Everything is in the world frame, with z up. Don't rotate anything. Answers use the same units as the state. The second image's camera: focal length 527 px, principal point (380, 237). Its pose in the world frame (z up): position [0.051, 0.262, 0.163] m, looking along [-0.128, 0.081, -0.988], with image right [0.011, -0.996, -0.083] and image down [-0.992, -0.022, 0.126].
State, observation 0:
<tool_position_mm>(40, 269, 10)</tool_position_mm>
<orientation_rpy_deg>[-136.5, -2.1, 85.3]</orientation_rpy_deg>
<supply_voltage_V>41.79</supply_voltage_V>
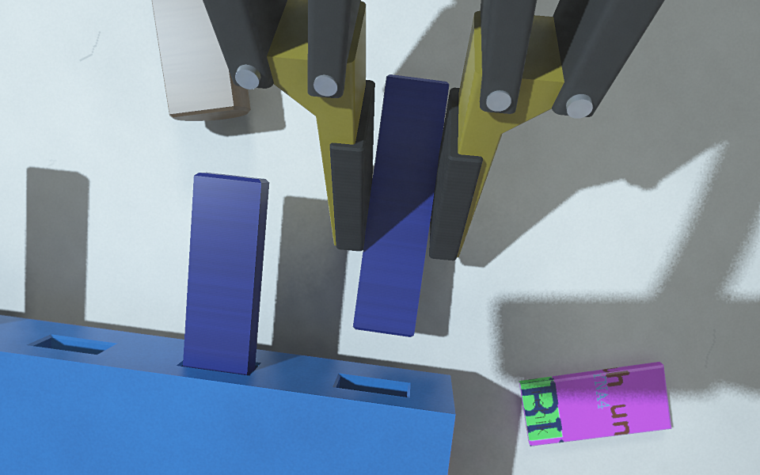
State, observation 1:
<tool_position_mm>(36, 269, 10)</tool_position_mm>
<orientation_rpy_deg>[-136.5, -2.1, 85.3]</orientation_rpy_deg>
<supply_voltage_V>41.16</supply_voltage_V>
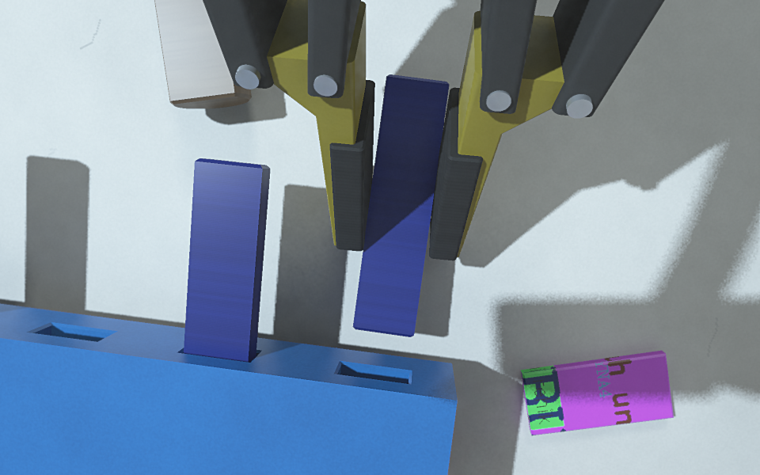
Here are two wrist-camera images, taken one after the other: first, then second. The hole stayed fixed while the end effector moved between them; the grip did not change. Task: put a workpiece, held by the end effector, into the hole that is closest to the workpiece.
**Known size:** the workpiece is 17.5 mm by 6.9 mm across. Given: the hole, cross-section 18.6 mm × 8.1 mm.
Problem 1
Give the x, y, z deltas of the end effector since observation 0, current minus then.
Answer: (-4, 0, 0)
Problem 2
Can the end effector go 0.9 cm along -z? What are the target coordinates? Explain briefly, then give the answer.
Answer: Now at (36, 269, 10)
Move by (0, 0, -9)
x: 36 + 0 = 36
y: 269 + 0 = 269
z: 10 - 9 = 1
=> (36, 269, 1)
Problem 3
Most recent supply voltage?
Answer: 41.16 V
